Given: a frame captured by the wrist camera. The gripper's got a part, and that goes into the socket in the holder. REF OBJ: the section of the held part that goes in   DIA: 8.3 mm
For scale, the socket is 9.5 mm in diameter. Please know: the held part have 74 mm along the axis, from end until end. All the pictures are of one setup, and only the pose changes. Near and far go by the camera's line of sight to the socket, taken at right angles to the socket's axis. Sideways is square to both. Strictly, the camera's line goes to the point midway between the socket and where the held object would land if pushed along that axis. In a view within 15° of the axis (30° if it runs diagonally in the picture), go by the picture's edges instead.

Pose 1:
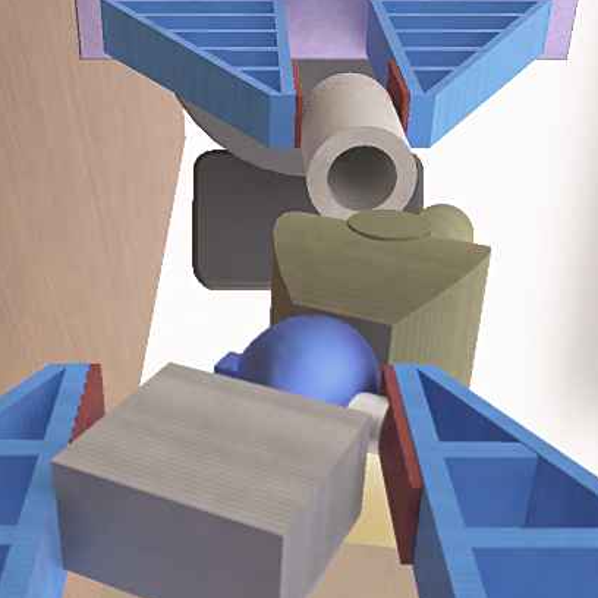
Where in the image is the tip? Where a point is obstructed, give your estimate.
(443, 233)
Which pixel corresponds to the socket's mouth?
(361, 179)
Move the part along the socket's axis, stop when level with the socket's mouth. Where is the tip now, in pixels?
(435, 212)

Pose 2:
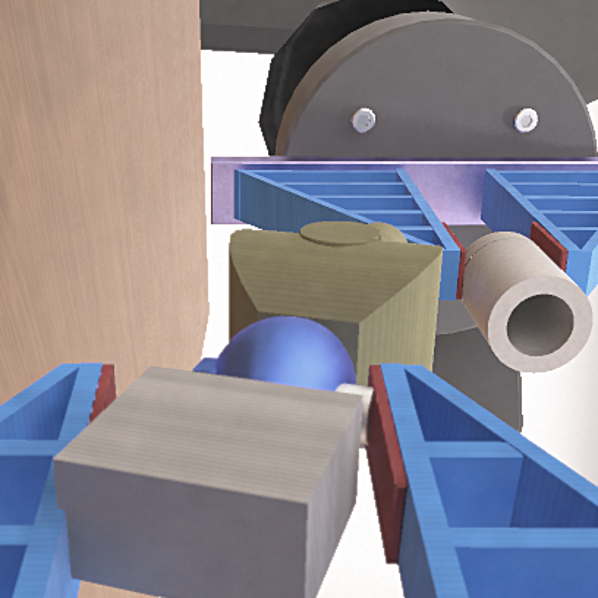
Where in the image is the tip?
(379, 251)
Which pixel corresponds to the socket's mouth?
(540, 325)
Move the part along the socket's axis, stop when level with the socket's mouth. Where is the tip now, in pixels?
(378, 248)

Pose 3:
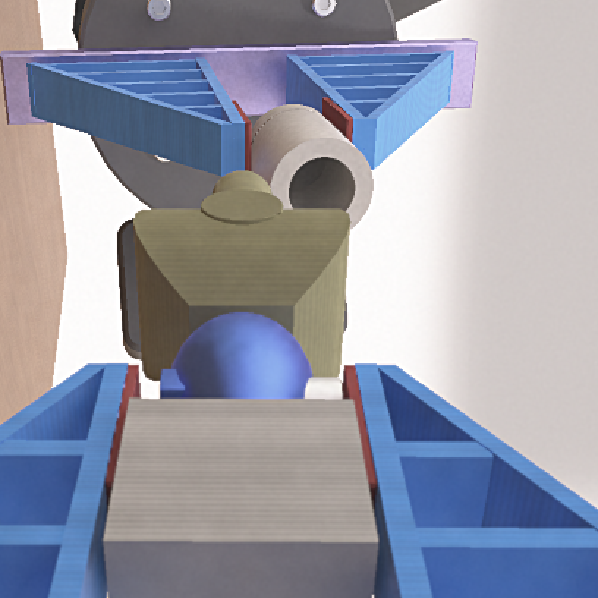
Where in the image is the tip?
(241, 198)
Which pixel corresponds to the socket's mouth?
(322, 190)
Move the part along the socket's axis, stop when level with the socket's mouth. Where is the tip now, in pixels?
(238, 192)

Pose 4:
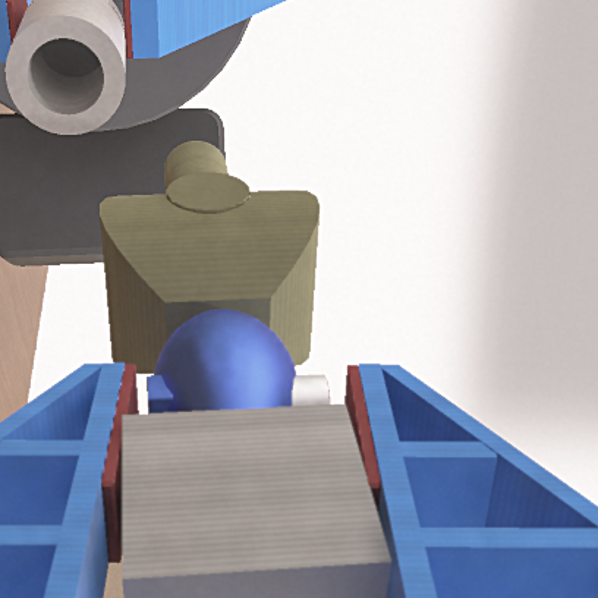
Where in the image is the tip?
(195, 168)
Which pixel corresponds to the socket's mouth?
(65, 77)
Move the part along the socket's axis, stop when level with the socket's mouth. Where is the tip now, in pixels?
(195, 167)

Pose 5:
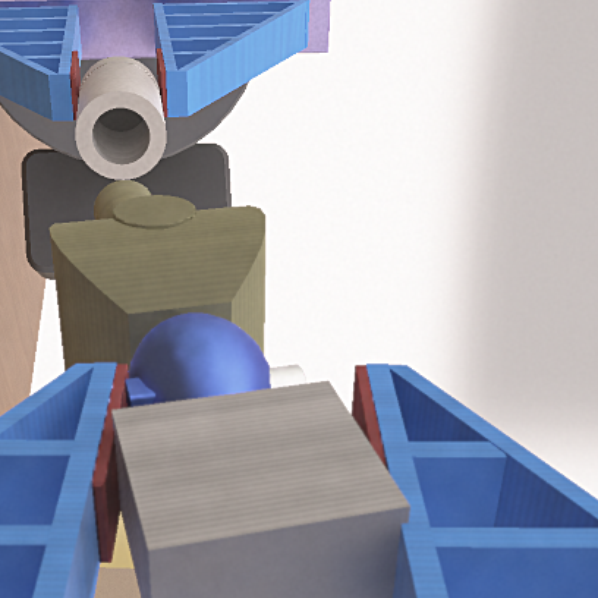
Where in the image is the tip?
(124, 208)
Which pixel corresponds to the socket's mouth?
(121, 136)
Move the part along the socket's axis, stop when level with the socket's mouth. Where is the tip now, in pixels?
(121, 134)

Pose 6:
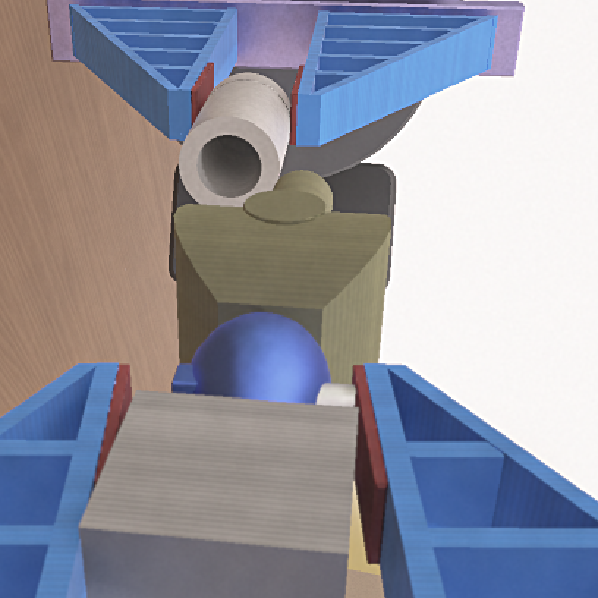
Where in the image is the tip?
(302, 198)
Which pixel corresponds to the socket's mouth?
(229, 166)
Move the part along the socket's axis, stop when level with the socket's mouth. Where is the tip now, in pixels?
(307, 172)

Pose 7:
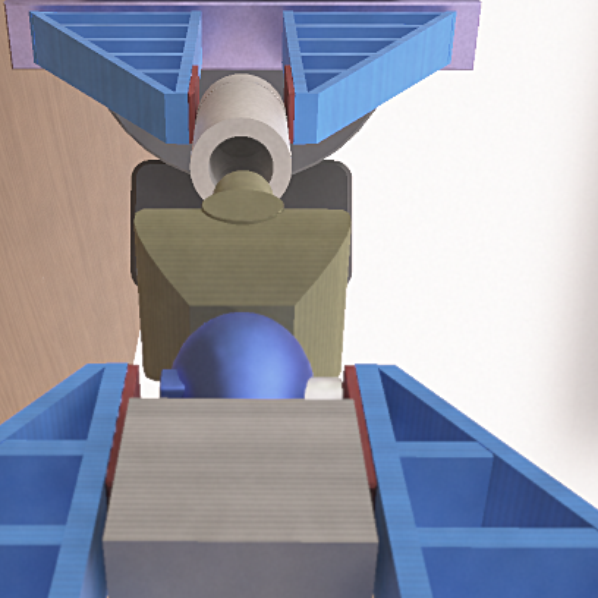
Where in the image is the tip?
(242, 198)
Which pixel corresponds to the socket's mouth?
(240, 167)
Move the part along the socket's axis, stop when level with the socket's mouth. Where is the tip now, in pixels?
(243, 170)

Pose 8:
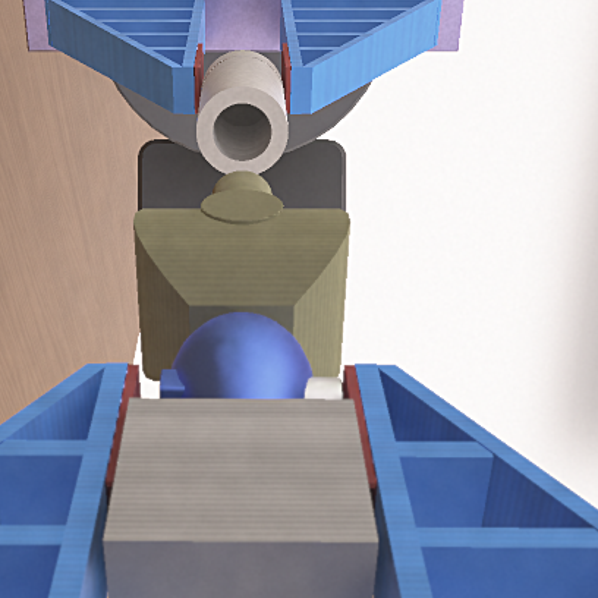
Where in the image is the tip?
(241, 198)
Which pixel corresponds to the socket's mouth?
(242, 132)
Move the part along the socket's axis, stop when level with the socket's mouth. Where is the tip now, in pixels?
(242, 132)
